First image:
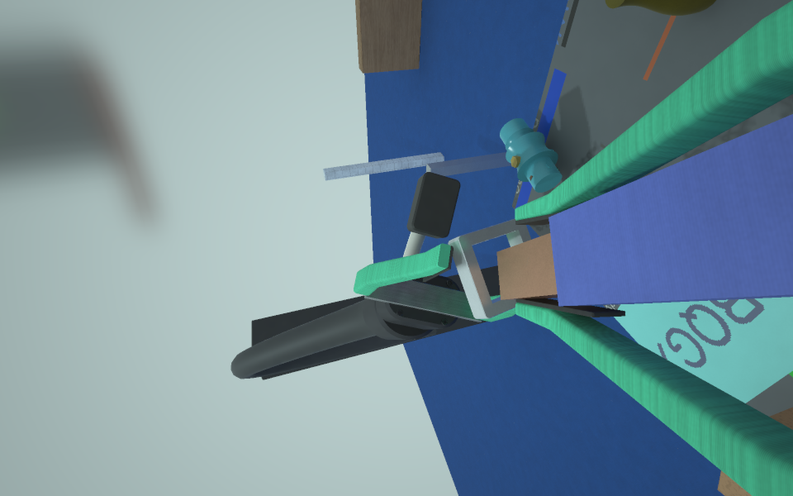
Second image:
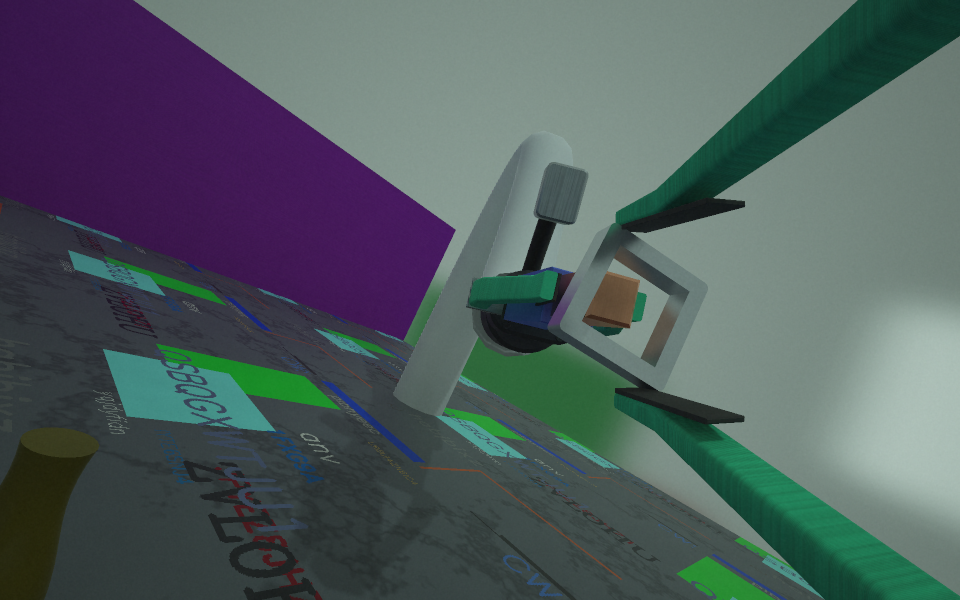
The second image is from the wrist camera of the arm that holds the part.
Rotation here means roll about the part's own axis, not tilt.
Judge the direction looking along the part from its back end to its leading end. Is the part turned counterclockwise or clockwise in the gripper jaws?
Clockwise

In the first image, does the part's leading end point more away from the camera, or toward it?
Toward
